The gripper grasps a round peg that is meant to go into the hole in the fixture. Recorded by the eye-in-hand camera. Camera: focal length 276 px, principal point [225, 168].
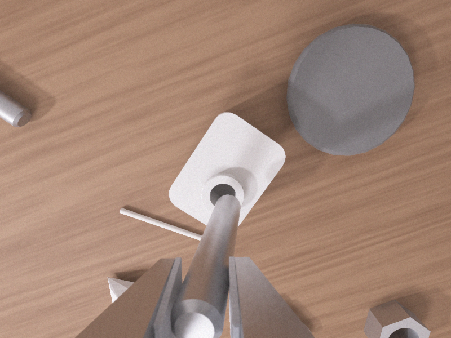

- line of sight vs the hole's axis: 18°
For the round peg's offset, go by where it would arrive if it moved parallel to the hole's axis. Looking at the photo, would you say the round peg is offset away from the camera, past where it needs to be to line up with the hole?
Yes
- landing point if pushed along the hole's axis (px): [227, 198]
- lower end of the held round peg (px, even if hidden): [228, 205]
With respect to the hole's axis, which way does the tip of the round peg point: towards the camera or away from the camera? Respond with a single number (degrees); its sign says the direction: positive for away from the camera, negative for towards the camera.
+1
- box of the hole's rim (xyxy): [209, 183, 236, 208]
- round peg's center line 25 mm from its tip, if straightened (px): [229, 224]
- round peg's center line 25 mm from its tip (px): [223, 223]
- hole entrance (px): [222, 196]
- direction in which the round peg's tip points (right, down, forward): [0.10, -0.21, 0.97]
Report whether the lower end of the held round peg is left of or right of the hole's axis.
right
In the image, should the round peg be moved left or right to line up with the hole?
Left
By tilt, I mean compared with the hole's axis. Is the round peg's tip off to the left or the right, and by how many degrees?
The right, 7°
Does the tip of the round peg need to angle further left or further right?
Further left
